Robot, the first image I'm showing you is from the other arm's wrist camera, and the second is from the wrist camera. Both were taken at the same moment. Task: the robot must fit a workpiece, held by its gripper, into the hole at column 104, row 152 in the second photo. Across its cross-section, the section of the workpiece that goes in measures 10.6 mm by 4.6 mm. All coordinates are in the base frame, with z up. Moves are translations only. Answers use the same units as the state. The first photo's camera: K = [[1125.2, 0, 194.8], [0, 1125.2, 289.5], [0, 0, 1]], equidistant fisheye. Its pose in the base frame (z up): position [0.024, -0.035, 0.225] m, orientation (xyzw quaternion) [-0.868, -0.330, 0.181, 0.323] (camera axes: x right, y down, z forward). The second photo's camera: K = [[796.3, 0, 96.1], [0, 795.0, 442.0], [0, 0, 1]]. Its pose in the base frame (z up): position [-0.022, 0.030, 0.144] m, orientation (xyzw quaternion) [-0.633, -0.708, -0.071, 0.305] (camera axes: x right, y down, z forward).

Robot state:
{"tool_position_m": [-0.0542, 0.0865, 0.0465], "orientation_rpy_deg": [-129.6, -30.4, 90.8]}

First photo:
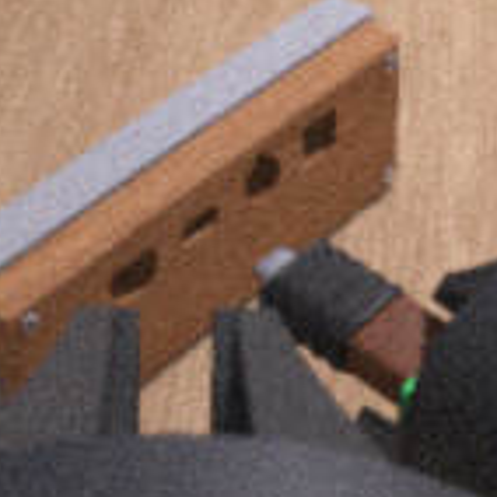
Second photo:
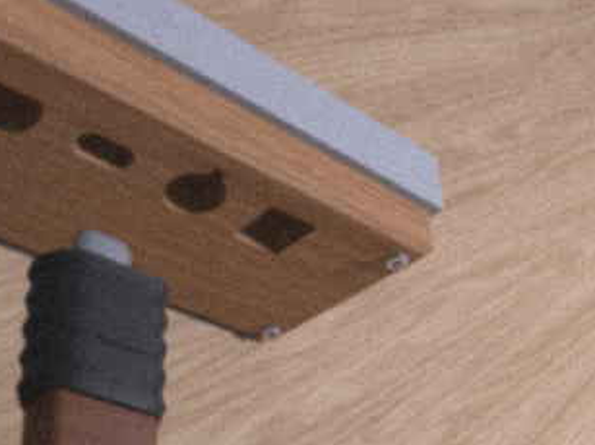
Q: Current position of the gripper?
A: [-0.0542, 0.0865, 0.0465]

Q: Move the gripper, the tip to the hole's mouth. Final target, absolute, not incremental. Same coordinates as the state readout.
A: [-0.0823, 0.0930, 0.0364]

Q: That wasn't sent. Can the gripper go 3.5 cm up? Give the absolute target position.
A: [-0.0542, 0.0865, 0.0815]
